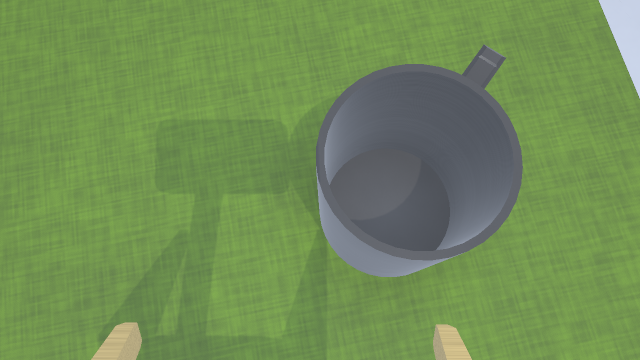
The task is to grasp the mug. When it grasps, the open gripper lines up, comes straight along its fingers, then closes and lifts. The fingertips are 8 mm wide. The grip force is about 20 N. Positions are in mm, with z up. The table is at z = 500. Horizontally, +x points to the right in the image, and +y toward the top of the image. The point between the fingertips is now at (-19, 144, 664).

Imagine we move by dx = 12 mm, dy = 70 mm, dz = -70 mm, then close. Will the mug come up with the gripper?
Yes
